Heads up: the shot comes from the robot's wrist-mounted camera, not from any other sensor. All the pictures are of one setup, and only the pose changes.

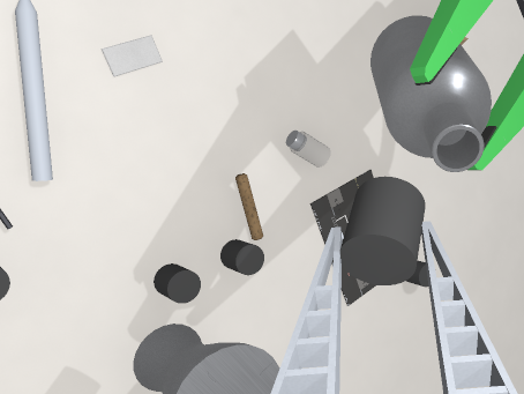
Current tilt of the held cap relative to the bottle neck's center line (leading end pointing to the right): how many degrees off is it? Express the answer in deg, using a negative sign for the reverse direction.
18.6
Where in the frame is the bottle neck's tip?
(458, 149)

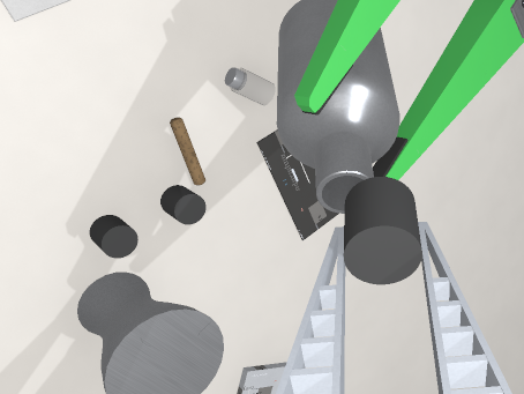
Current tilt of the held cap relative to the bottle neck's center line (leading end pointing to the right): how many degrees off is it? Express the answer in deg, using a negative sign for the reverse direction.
3.5
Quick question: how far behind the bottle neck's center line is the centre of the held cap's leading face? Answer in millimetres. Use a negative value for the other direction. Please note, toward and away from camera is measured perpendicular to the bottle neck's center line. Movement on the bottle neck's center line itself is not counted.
4.1
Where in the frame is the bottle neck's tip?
(346, 193)

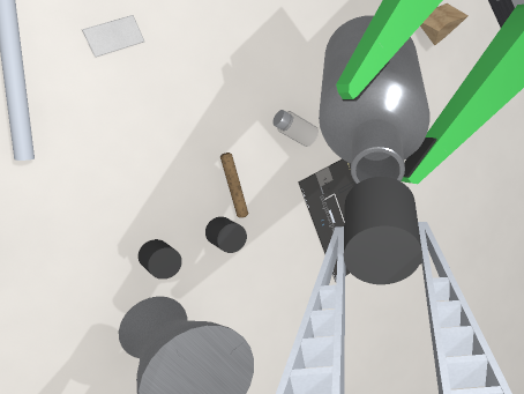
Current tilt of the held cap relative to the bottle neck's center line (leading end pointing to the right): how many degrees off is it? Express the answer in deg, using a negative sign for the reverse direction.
0.0
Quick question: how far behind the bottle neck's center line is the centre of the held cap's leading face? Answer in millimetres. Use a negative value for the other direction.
0.0
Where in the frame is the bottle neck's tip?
(378, 170)

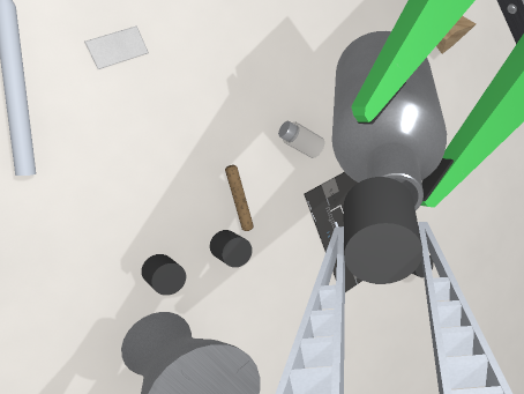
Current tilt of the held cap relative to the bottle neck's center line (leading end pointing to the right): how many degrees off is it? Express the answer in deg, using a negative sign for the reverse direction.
-1.6
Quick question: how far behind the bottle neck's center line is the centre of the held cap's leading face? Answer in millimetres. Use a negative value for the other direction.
-2.1
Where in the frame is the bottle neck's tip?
(395, 197)

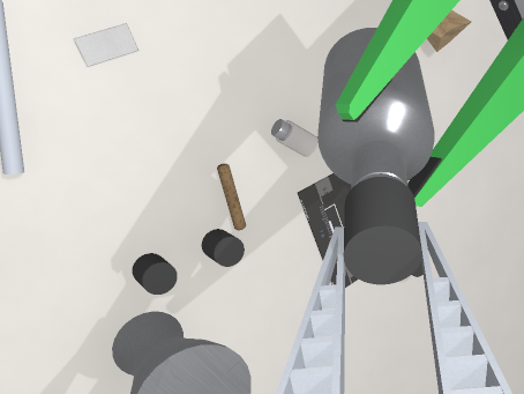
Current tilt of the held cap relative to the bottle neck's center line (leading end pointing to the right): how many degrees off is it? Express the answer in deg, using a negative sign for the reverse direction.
0.1
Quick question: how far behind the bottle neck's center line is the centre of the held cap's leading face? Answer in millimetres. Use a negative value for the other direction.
-0.2
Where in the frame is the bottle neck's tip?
(380, 196)

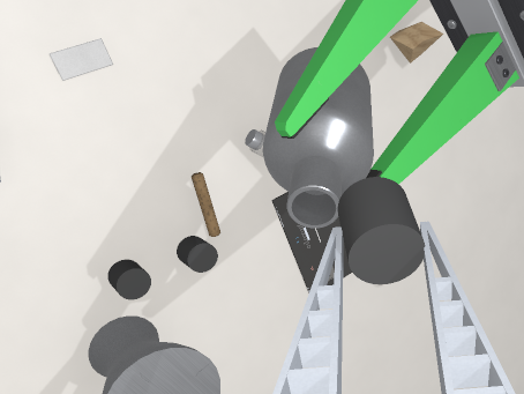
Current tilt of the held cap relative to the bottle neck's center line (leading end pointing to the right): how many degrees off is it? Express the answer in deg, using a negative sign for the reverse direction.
-8.4
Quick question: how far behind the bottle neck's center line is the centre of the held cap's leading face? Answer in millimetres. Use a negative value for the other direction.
-13.7
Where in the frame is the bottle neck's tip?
(314, 208)

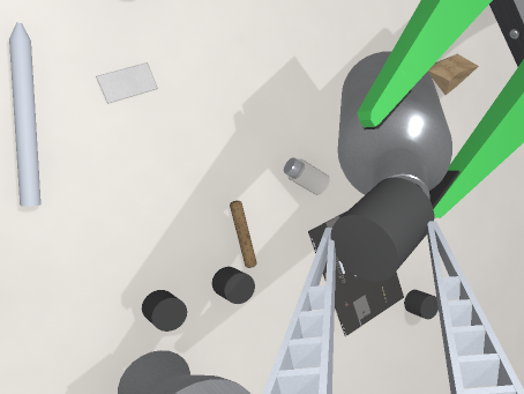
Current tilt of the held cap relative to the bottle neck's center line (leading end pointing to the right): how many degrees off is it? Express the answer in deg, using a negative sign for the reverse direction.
31.0
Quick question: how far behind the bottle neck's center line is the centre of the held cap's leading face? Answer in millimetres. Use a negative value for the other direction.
-0.2
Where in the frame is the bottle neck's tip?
(401, 199)

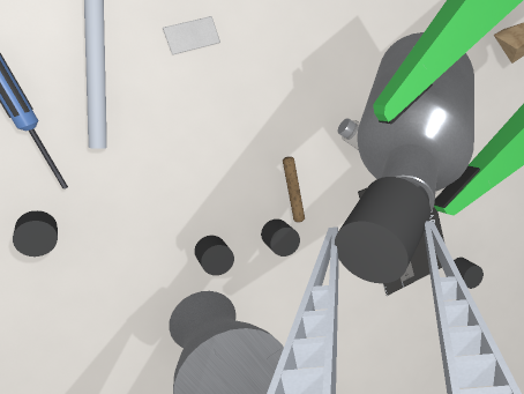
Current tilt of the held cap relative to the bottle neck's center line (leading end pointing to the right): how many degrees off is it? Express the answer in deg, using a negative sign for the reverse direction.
11.8
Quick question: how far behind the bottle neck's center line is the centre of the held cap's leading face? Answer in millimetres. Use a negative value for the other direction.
0.5
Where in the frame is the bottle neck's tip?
(405, 200)
